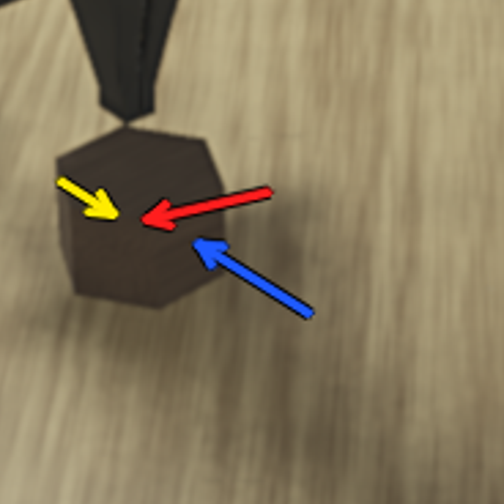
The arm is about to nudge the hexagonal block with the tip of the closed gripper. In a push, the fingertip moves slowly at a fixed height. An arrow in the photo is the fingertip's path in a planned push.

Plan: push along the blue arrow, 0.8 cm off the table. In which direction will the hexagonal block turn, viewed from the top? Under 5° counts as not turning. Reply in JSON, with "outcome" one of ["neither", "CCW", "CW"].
{"outcome": "CCW"}
